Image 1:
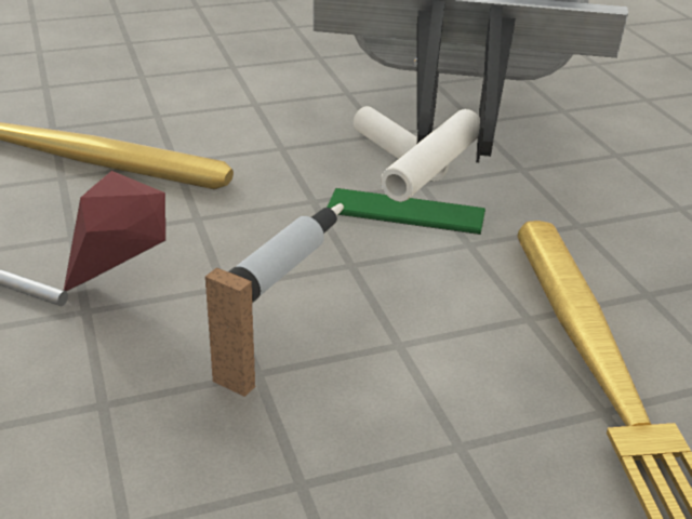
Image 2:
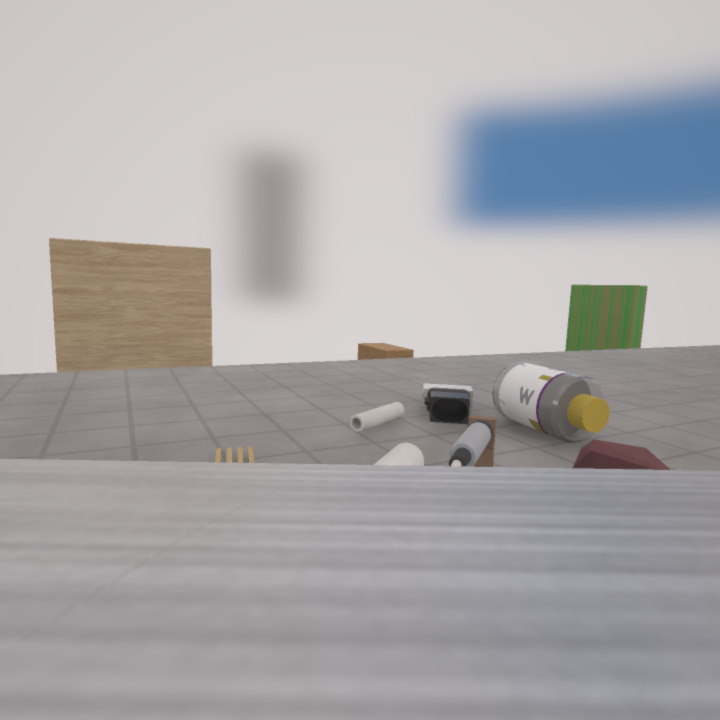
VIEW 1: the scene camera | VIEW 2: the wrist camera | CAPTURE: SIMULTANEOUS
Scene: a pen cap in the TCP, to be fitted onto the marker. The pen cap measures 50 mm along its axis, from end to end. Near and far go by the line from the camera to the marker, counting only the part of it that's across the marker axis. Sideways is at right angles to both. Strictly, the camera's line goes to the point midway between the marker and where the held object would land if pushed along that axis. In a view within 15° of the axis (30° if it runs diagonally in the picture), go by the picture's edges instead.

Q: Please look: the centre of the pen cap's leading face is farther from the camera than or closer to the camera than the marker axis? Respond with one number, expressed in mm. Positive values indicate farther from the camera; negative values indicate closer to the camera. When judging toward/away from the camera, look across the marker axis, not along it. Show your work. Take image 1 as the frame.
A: Image 1: leading end at (396, 185), marker at (340, 206)
Image 2: leading end at (407, 459), marker at (452, 470)
Let g be the gap along the axis, d the offset away from image 1's camera, and s the offset downward in image 1
s ≈ 5.6 mm
In image 1 it looks 17.2 mm out along the axis: 0.68 g - 0.73 d + 0.01 s = 17.2
In image 2 it looks -13.3 mm across the axis (right is positive): 0.94 d - 0.35 s = -13.3
Solving: g = 12.3 mm, d = -12.1 mm
Final answer: -12.1
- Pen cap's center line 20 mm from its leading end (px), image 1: (426, 159)
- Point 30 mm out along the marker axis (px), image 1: (389, 167)
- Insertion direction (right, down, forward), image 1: [-0.53, 0.47, -0.71]
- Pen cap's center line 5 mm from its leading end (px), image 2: (402, 464)
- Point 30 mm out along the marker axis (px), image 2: (427, 504)
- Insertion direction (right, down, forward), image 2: [0.41, -0.12, 0.90]
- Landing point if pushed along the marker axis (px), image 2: (418, 448)
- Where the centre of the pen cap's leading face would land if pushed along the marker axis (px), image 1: (375, 202)
